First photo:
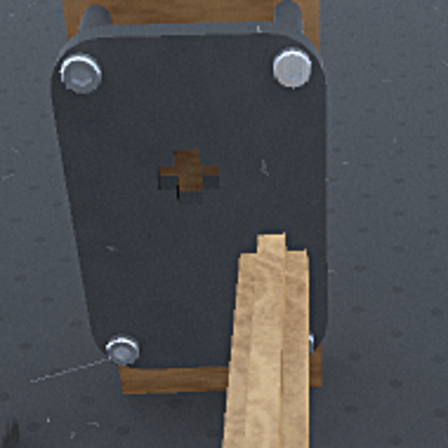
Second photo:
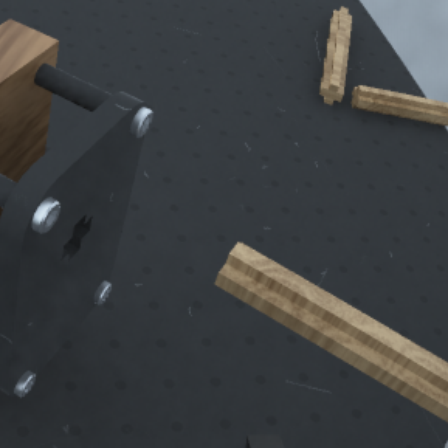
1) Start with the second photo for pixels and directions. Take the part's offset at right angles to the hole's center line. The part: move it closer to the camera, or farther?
Closer
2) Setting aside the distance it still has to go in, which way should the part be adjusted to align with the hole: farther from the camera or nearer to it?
Nearer
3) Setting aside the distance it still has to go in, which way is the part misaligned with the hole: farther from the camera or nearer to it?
Farther
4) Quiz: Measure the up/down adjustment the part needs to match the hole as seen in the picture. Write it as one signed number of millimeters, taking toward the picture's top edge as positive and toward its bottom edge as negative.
-10 mm
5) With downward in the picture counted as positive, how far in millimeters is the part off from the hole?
-10 mm
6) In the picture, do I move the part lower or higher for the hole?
Move it lower in the picture.
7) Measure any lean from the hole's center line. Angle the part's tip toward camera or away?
toward
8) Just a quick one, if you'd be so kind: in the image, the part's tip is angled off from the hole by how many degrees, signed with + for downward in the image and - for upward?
-2°
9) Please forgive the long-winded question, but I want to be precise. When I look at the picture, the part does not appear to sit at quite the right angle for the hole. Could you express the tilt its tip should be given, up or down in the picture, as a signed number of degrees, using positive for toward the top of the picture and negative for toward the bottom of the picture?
-2°
